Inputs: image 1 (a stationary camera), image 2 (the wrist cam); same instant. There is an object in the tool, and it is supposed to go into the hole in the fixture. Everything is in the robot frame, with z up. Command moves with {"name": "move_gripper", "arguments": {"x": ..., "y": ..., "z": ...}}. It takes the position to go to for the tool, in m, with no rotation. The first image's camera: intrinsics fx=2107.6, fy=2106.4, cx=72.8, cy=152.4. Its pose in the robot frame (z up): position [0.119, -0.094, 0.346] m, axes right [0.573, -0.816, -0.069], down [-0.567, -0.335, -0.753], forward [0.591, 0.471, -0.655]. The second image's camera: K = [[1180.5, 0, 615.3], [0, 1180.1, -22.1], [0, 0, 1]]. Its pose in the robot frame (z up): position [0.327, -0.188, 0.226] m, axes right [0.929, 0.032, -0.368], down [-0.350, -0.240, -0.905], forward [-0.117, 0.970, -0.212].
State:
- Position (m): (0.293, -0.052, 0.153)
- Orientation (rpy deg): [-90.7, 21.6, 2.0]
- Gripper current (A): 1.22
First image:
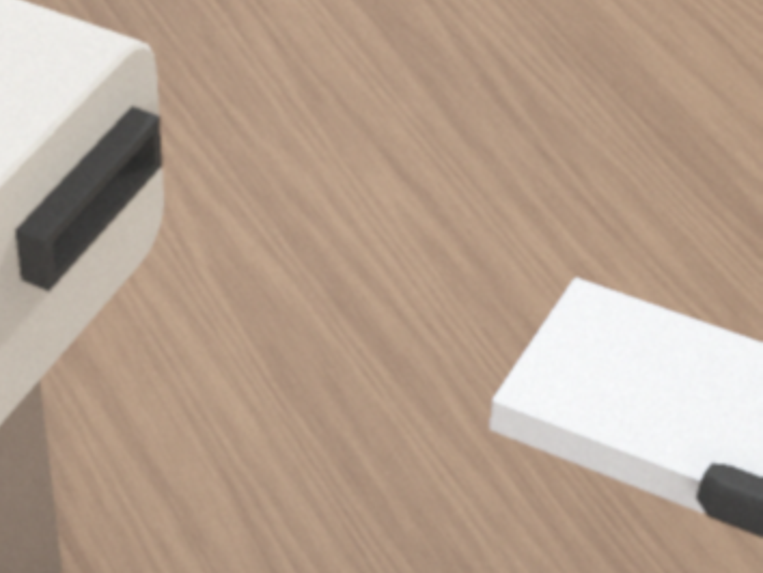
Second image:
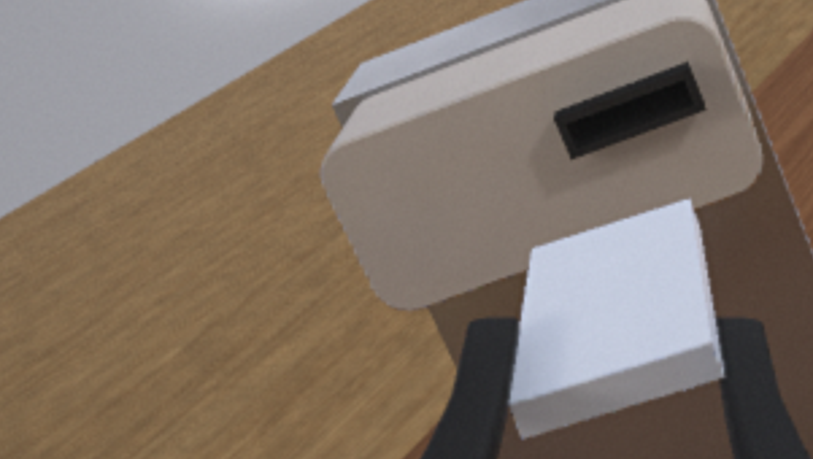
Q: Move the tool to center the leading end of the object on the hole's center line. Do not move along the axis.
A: {"name": "move_gripper", "arguments": {"x": 0.294, "y": -0.052, "z": 0.149}}
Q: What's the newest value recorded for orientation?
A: [-90.7, 21.6, 2.0]
